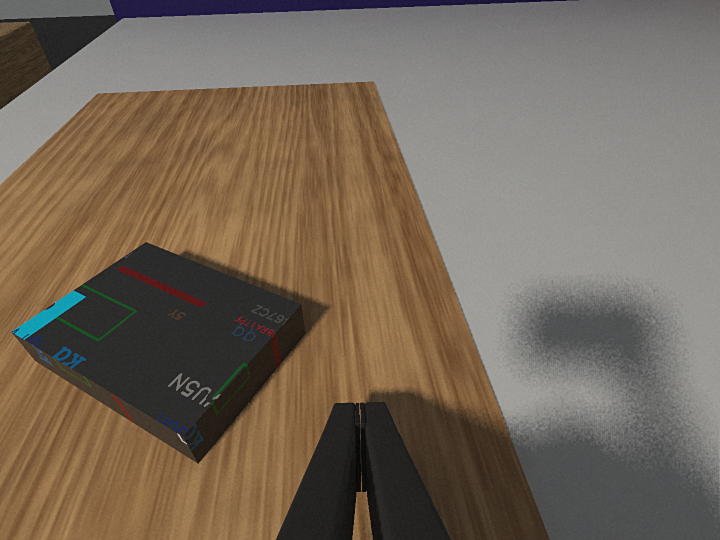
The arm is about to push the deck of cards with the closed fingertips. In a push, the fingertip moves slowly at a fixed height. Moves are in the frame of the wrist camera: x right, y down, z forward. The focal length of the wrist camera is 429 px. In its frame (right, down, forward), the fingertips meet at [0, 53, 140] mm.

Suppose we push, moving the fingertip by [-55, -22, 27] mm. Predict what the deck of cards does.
It slides along with almost no turn.
